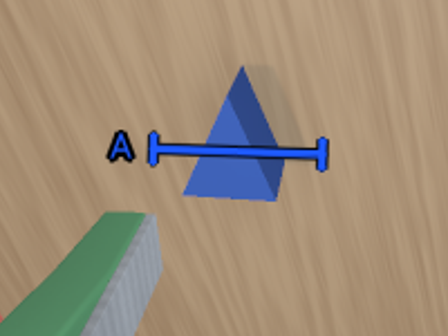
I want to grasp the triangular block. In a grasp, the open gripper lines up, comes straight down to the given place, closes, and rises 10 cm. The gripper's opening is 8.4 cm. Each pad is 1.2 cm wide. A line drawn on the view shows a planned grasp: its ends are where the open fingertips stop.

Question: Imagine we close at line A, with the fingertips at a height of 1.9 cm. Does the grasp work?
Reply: Yes
